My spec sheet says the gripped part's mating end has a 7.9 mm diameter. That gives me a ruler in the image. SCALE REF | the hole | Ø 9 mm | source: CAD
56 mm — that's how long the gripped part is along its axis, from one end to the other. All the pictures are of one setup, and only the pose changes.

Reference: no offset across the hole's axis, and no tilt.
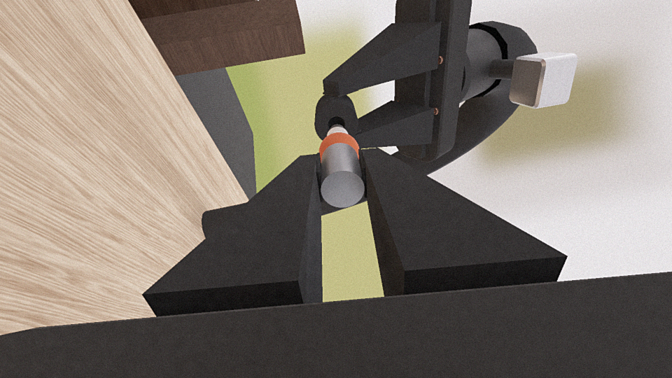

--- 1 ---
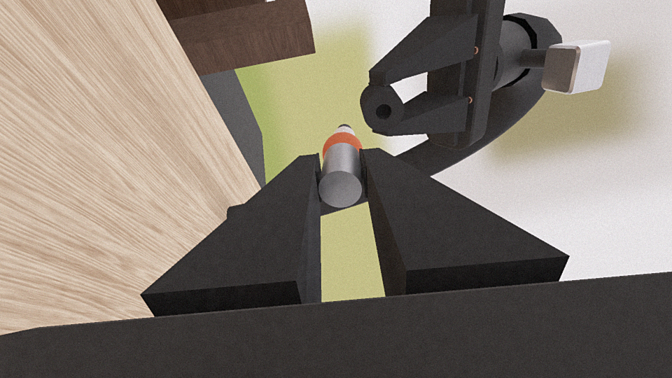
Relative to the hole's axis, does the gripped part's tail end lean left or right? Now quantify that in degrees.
Left, 4°
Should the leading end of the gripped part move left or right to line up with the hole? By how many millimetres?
Right, 23 mm
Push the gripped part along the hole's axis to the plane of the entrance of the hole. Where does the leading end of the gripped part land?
(342, 115)

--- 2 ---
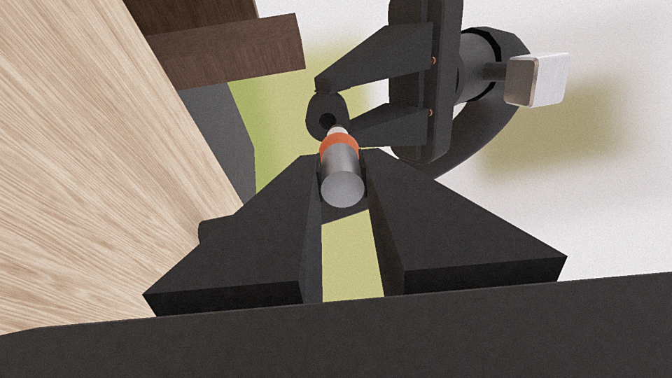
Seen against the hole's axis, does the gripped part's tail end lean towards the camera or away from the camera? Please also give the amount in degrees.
Away, 3°
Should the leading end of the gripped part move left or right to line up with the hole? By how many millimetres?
Left, 5 mm
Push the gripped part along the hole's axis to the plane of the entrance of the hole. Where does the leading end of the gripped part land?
(336, 126)

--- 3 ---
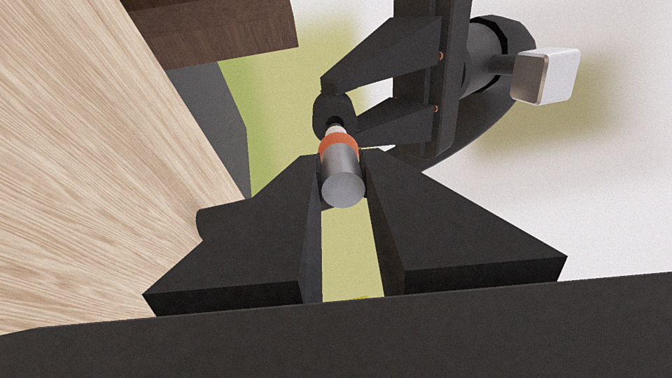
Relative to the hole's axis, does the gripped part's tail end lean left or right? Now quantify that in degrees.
0°
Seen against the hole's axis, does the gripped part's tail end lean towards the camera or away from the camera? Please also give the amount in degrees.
0°
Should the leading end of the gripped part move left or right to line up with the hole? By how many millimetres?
0 mm
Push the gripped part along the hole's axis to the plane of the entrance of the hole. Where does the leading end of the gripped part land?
(334, 127)

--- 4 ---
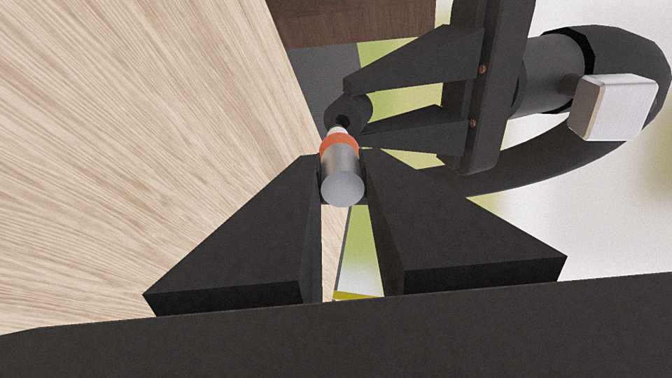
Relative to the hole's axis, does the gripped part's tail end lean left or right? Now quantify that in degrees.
Right, 23°
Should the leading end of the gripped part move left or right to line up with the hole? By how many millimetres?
Left, 5 mm
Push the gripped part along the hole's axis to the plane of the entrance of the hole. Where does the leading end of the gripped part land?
(350, 116)

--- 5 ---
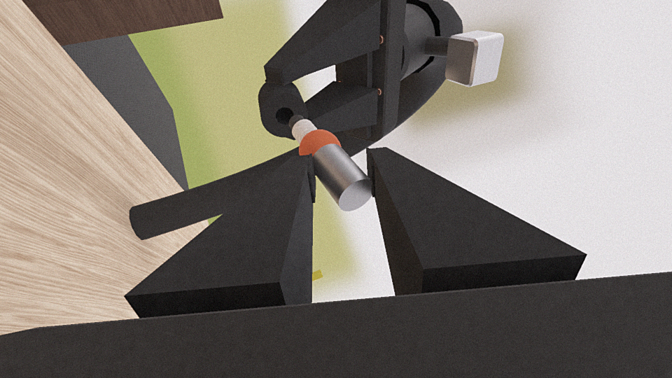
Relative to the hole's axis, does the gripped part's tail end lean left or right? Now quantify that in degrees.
Right, 13°
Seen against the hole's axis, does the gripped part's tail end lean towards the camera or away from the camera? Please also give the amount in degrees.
Away, 10°
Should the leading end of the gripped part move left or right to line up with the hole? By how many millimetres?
Left, 4 mm
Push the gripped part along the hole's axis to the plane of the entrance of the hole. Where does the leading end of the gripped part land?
(293, 114)

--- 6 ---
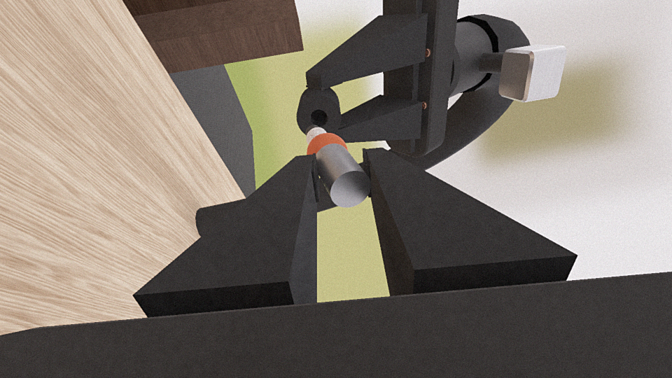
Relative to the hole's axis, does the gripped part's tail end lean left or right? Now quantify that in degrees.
Right, 16°
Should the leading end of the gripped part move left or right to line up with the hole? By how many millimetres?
Right, 3 mm
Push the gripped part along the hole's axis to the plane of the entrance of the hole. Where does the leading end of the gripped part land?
(313, 125)
